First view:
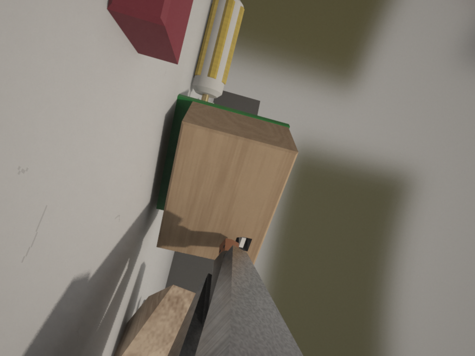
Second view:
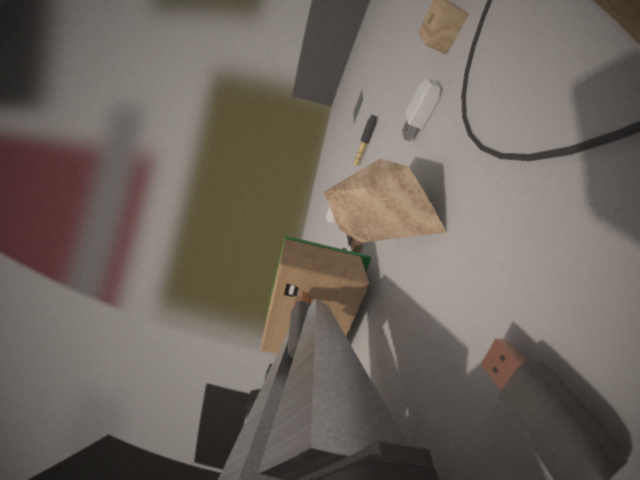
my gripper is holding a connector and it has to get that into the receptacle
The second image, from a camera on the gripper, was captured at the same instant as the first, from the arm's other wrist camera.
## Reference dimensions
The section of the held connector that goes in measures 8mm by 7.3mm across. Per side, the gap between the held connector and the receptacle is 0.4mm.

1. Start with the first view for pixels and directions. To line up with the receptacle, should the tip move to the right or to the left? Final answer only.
right
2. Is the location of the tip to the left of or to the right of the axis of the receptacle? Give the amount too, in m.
left, 0.0071 m
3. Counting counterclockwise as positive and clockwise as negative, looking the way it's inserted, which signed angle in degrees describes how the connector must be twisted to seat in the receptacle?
19°
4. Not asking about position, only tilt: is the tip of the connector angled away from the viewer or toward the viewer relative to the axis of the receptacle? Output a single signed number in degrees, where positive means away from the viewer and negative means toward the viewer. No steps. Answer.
0
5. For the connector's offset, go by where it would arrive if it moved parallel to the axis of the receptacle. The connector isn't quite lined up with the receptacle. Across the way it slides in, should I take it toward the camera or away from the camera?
away
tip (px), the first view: [228, 244]
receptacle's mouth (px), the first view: [242, 243]
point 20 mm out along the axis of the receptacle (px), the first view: [242, 271]
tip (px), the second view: [303, 297]
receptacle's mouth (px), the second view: [291, 290]
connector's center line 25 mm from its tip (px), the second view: [302, 325]
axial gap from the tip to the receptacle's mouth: 0.0038 m
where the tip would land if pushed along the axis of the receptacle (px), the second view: [303, 293]
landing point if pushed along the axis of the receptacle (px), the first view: [228, 240]
